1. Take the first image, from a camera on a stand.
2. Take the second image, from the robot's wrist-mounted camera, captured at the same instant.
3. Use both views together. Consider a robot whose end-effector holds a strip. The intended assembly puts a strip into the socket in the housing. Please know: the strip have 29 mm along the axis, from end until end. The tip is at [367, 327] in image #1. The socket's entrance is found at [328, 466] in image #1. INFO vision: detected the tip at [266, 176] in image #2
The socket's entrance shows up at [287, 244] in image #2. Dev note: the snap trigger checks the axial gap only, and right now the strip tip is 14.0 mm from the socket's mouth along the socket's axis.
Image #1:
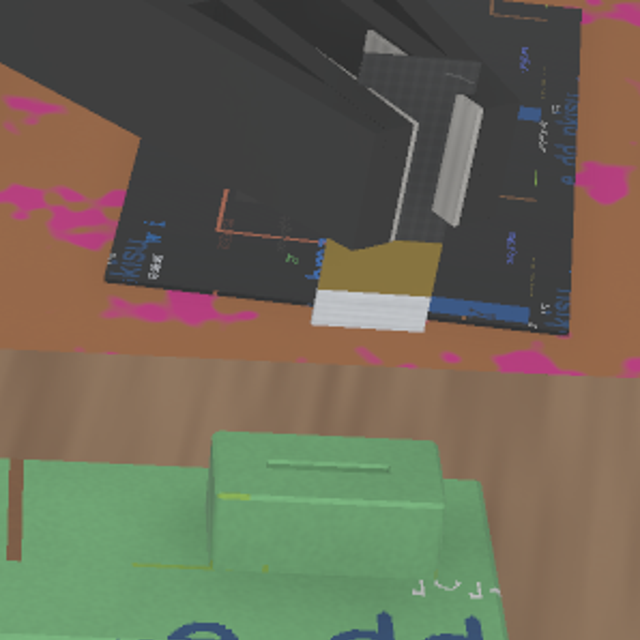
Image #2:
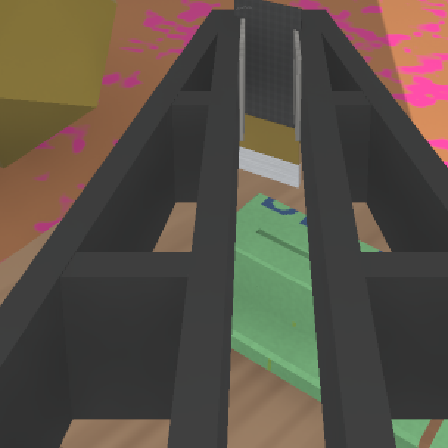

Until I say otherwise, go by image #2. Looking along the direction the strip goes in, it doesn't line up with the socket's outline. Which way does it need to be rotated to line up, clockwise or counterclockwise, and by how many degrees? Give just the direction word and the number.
clockwise 4
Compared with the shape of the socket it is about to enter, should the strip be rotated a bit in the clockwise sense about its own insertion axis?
Yes
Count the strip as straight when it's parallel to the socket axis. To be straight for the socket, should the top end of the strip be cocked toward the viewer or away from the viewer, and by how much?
Toward the viewer, 2°
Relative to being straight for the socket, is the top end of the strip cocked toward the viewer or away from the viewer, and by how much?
Away from the viewer, 2°
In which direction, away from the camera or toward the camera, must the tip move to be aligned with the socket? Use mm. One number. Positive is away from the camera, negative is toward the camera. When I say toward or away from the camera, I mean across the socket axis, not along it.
2
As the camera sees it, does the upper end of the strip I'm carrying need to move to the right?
Yes
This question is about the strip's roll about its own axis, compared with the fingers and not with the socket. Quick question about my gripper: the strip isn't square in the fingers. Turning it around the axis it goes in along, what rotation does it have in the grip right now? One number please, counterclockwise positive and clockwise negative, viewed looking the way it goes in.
-29°
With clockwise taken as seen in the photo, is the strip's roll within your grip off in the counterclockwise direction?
No
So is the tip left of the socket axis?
Yes
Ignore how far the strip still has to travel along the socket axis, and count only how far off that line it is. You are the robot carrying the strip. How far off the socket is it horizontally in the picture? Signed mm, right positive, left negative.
-4 mm
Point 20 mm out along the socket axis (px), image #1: [348, 292]
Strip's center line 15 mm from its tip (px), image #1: [394, 193]
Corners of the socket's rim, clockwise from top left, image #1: [268, 460], [387, 466], [388, 472], [269, 466]
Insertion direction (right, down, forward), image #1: [-0.04, 0.82, 0.56]
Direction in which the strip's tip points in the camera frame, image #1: [-0.11, 0.82, 0.56]
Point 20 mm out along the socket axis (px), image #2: [296, 139]
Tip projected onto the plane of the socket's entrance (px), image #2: [261, 249]
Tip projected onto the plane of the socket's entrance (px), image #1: [352, 447]
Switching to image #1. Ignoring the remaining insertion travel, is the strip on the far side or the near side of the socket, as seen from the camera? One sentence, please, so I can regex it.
It is on the far side.
